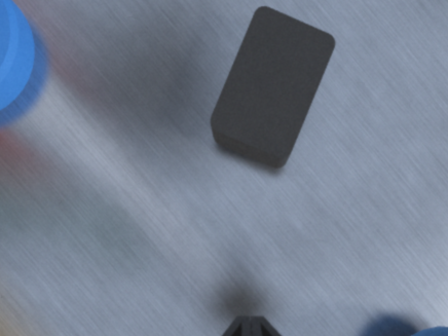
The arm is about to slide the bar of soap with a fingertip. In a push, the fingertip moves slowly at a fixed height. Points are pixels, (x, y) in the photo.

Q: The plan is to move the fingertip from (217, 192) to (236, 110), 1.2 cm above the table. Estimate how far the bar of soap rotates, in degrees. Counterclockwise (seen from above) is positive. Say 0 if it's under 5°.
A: -15
